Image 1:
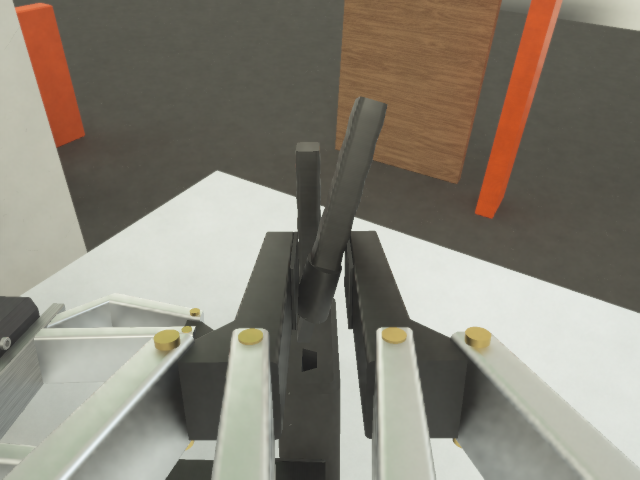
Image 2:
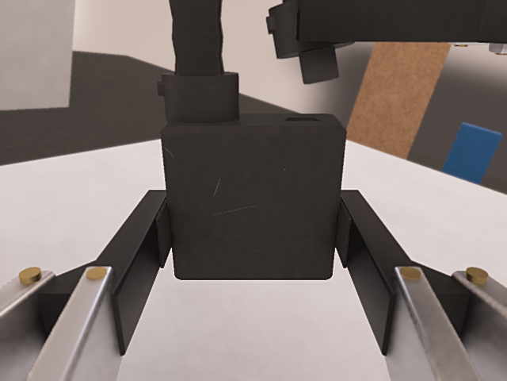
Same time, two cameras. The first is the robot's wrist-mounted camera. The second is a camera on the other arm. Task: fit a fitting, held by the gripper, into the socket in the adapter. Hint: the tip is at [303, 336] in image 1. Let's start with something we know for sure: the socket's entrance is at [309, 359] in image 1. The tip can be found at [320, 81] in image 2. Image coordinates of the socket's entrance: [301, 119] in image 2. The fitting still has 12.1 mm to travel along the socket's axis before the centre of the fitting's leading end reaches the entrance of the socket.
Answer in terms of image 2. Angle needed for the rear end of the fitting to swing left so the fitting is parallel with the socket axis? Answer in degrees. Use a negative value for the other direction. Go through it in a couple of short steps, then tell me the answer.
Tip at [320, 81]
10 mm back along its center line: [315, 48]
If it were straight, that would be at [322, 47]
The difference has a component of 7.5 px left
At about 3.37 px/mm, that's 7.5 / 3.37 = 2.2 mm
Its rear end leans asin(2.2 / 10) = 13° that way, so its tip points right
Final answer: -13
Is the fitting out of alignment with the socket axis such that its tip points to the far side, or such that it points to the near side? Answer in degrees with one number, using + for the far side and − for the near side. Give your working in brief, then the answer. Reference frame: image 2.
If it were straight, the fitting would be seen about 81° from end-on
It's seen about 95° from end-on
Its rear end leans 95 - 81 = 14° to the far side, so its tip points to the near side
Final answer: -14
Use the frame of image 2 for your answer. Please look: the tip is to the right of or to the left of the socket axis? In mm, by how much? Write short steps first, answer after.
Tip at [320, 81], socket at [301, 119]
Gap along the axis ≈ 12.1 mm
Pushed straight in, it lands at [317, 120]
Its miss has a component of 16.3 px right
Scale that way ≈ 3.14 px/mm
Offset = 16.3 / 3.14 = 5.2 mm
Final answer: right, 5.2 mm
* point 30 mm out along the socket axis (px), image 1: [307, 274]
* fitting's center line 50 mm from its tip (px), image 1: [350, 172]
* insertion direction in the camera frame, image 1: [0.01, 0.92, 0.39]
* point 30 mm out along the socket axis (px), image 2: [306, 18]
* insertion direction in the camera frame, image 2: [0.00, 0.91, 0.42]
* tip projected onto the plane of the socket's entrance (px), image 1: [304, 369]
